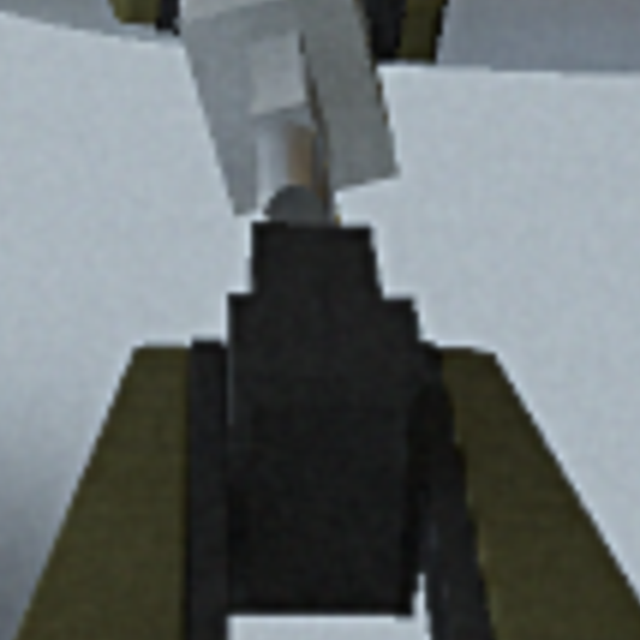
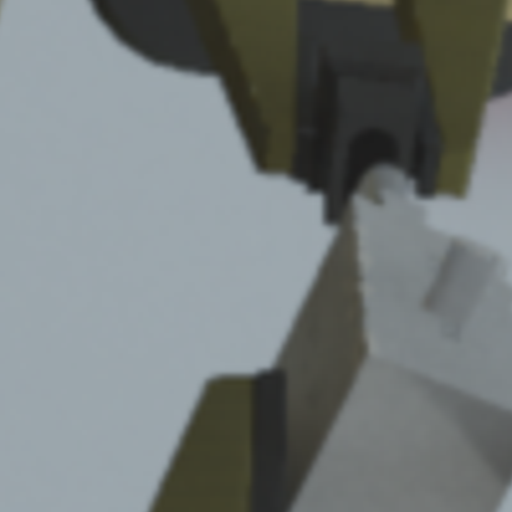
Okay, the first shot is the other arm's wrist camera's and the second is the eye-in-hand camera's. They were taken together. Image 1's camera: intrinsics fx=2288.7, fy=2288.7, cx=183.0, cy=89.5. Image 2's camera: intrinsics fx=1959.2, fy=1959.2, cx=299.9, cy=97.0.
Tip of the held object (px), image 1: (302, 240)
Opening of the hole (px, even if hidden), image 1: (308, 309)
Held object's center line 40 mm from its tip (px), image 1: (284, 39)
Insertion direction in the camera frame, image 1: [-0.01, 0.36, -0.93]
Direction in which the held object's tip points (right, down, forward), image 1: [-0.01, 0.36, -0.93]
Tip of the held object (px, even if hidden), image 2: (374, 207)
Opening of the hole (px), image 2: (370, 173)
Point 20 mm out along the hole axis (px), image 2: (378, 247)
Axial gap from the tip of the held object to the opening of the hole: 1.00 cm
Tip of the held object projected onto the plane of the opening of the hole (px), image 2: (370, 172)
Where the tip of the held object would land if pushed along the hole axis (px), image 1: (308, 307)
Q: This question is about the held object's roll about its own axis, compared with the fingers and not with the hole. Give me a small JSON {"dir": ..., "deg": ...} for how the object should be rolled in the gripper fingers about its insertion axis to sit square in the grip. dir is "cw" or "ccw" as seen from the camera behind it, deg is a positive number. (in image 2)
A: {"dir": "ccw", "deg": 24}
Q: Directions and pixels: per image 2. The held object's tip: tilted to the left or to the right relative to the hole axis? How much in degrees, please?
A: 0°
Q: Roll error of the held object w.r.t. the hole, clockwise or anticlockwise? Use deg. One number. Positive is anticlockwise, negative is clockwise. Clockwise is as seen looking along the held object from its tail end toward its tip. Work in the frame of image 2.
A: -16
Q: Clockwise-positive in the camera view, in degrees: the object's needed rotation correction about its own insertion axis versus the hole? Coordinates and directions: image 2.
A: -16°
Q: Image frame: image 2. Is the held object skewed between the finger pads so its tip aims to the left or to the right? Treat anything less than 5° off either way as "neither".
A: neither
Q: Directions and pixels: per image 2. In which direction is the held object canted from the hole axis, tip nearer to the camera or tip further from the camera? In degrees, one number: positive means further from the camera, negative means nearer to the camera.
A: 0
